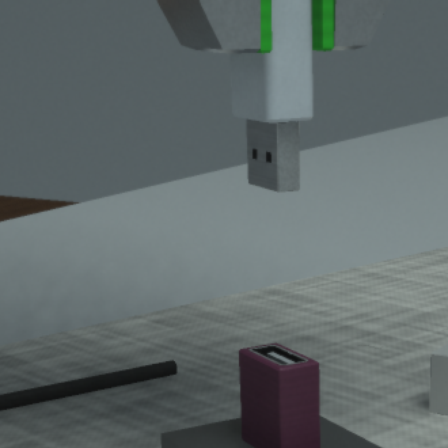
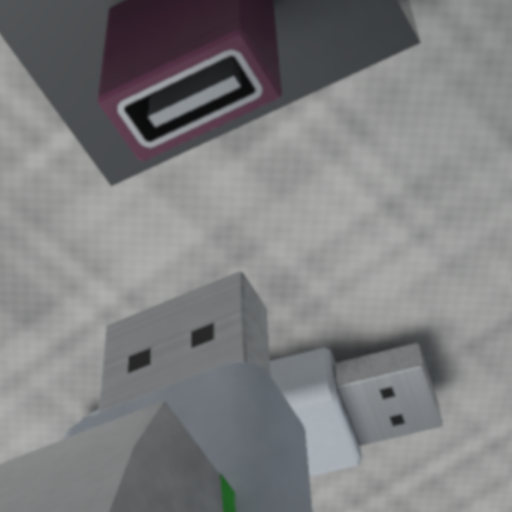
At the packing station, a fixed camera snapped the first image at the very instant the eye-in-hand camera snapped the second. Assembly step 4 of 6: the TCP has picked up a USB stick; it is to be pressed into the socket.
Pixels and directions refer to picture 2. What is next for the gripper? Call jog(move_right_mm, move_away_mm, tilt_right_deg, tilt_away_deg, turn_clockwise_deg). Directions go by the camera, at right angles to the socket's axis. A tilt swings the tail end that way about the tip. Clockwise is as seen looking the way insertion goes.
jog(0.0, 0.0, 0, 0, -1)
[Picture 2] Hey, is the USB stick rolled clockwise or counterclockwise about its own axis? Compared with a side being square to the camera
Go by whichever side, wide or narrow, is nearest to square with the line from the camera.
Counterclockwise
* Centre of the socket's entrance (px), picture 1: x=278, y=355
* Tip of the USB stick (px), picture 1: x=273, y=187
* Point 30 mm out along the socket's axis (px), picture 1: x=274, y=193
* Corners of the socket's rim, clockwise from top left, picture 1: x=250, y=349, x=273, y=345, x=306, y=360, x=283, y=365
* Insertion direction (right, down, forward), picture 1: [0.01, 0.93, 0.37]
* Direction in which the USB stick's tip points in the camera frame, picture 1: [0.01, 0.93, 0.37]
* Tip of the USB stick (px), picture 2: x=186, y=316
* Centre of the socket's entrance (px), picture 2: x=189, y=99
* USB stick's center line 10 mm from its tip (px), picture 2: x=184, y=411
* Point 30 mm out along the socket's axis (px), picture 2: x=186, y=306
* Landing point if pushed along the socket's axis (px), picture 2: x=189, y=99
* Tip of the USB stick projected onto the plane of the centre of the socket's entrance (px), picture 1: x=278, y=355
